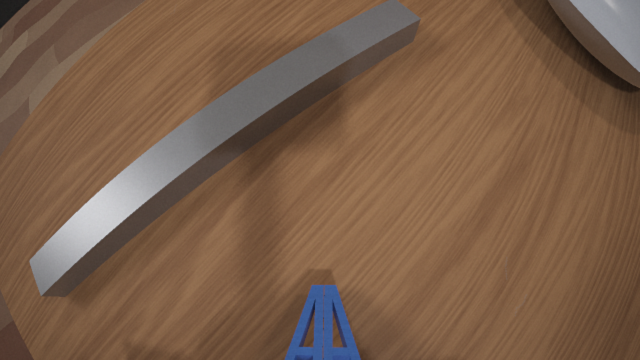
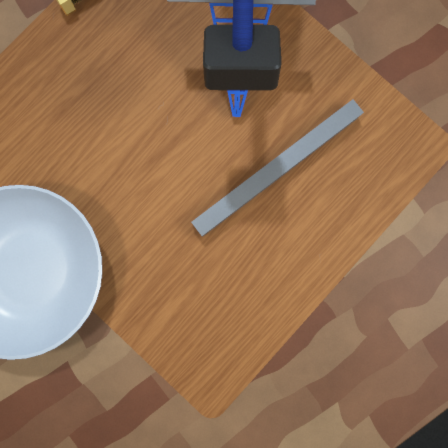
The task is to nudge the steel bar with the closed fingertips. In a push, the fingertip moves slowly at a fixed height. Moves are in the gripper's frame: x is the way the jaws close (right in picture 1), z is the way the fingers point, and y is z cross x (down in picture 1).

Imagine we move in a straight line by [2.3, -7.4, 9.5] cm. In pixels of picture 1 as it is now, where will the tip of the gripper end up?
[374, 15]

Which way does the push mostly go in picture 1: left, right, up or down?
up

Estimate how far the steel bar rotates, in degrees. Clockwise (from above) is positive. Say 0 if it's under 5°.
-10
